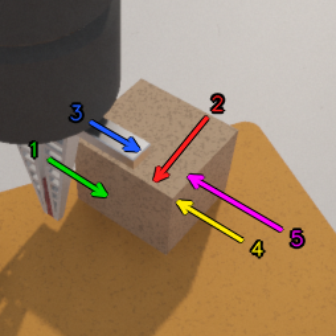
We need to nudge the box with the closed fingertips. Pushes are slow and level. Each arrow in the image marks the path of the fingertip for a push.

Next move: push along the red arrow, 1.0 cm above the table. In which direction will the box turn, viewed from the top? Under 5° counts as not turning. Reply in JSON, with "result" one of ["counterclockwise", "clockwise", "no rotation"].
{"result": "no rotation"}
